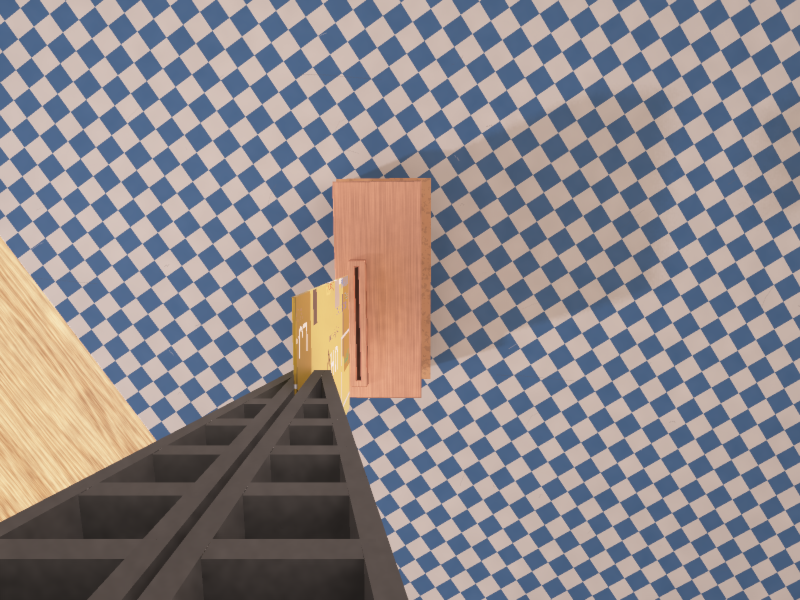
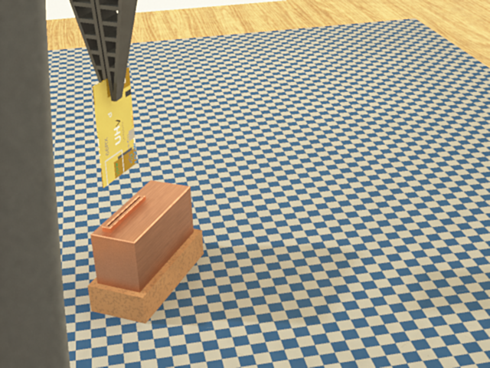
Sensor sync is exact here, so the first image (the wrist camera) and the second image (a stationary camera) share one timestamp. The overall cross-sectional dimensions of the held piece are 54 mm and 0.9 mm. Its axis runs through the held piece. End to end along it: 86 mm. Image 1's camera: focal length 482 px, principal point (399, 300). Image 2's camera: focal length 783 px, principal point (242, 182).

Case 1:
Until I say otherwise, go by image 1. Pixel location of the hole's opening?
(357, 325)
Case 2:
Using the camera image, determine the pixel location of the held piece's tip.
(348, 341)
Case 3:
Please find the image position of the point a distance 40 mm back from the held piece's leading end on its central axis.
(330, 365)
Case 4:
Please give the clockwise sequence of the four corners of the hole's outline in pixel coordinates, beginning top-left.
(354, 268), (358, 268), (360, 379), (356, 379)
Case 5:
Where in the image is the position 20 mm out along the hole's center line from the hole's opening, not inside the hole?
(352, 334)
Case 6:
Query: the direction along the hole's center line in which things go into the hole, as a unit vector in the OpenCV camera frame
[0.03, -0.15, 0.99]
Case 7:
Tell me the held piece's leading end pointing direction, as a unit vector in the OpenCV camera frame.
[0.03, -0.11, 0.99]
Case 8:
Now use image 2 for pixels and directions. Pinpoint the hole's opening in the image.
(124, 210)
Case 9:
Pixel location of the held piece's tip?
(120, 175)
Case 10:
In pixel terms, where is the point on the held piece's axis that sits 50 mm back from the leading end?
(115, 119)
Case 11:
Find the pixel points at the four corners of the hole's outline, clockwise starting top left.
(107, 225), (138, 196), (140, 196), (109, 225)
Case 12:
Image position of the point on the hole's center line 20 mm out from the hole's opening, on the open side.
(121, 189)
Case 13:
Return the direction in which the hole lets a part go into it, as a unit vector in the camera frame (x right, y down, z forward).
[0.03, 0.89, 0.45]
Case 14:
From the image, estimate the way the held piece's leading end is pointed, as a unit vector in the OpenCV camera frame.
[0.02, 0.91, 0.42]
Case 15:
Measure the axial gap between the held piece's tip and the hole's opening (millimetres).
33.7 mm
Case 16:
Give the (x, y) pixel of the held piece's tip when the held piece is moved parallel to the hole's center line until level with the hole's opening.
(124, 210)
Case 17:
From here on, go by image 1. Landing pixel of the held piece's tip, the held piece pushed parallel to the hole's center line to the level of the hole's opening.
(357, 325)
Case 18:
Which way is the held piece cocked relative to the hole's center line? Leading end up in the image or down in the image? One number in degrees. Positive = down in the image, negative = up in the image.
2
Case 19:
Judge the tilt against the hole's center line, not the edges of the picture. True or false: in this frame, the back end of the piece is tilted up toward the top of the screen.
True
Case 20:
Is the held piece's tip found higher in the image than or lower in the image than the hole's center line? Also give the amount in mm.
0.0 mm
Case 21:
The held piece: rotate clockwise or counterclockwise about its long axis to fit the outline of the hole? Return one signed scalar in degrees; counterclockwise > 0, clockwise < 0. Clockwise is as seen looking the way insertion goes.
0
